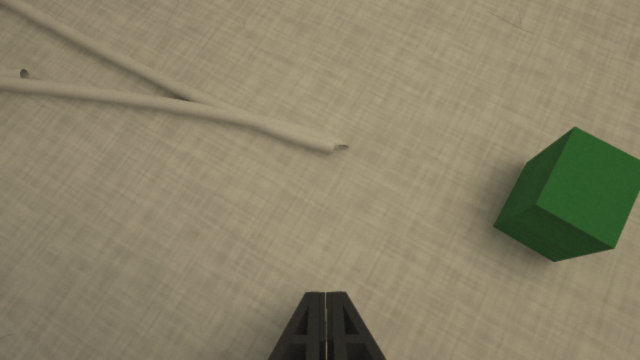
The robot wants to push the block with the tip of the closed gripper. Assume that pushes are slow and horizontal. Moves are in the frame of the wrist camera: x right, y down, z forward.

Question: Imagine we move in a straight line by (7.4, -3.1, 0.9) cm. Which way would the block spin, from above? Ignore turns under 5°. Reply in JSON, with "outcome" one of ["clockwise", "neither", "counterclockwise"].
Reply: {"outcome": "clockwise"}
